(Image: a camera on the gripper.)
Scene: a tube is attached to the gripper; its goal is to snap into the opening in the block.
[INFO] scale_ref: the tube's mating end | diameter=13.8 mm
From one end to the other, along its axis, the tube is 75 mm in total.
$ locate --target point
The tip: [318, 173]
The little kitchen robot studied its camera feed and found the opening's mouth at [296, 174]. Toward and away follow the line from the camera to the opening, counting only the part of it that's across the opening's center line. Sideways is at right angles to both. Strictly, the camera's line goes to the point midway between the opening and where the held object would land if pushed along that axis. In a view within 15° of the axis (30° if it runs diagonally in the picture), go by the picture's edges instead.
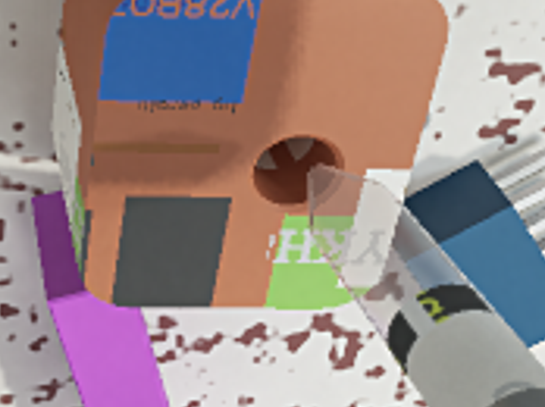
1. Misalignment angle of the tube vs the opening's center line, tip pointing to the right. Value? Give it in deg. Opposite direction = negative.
-6
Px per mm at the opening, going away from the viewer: 4.6
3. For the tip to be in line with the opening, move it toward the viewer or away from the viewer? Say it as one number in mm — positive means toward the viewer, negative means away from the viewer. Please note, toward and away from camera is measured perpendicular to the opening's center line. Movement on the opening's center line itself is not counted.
-8.4
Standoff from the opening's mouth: 12.1 mm
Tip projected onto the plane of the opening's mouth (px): [295, 132]
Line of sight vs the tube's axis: 41°
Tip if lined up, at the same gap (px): [318, 218]
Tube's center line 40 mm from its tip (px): [450, 342]
